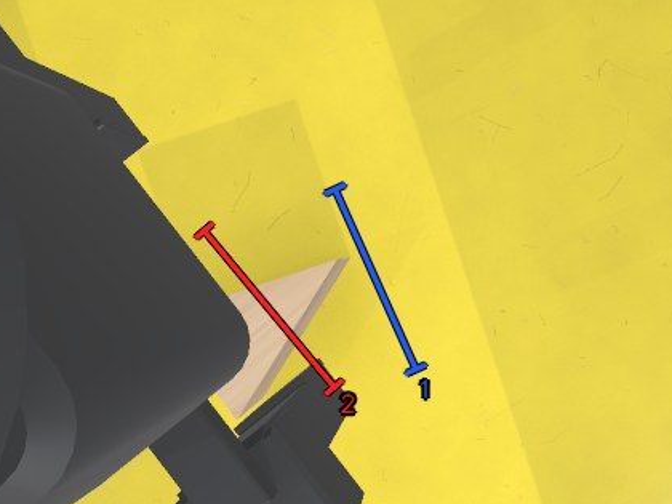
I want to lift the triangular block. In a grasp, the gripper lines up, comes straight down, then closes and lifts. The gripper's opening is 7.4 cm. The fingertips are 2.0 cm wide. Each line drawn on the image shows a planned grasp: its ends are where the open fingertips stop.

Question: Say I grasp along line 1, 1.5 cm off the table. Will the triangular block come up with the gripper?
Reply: Yes
